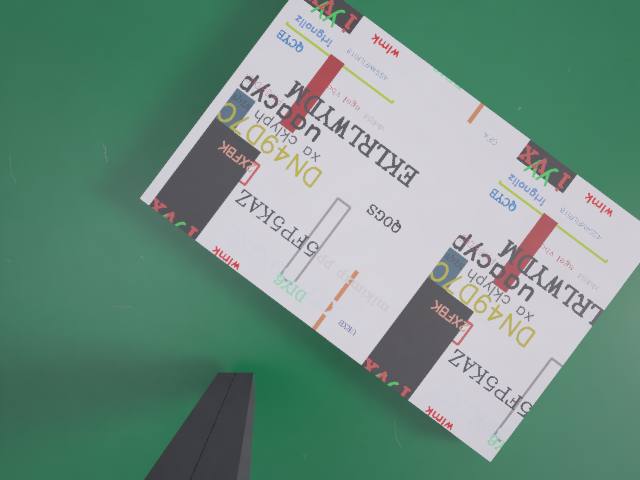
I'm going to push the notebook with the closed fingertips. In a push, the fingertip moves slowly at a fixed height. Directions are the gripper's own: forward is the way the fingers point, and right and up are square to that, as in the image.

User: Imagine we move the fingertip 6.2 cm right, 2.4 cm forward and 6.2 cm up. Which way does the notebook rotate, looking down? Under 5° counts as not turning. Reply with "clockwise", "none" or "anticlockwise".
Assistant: none
